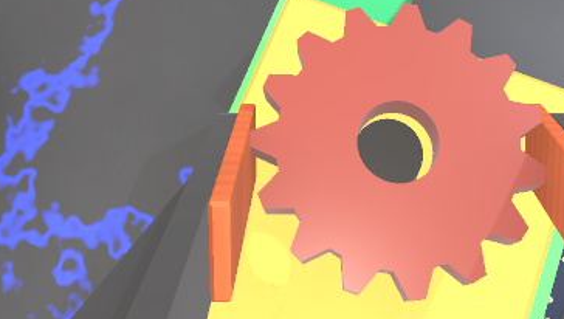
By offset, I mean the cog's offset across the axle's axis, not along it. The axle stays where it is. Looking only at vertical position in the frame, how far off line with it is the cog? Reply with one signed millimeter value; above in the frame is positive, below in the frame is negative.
-1.4 mm
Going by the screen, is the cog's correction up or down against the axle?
The correction is up on the screen.
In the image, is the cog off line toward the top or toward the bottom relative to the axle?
Toward the bottom
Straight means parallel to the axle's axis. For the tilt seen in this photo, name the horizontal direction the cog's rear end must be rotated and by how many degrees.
Left, 3°
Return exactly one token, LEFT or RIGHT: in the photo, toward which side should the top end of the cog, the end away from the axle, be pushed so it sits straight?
LEFT
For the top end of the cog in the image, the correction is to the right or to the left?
left
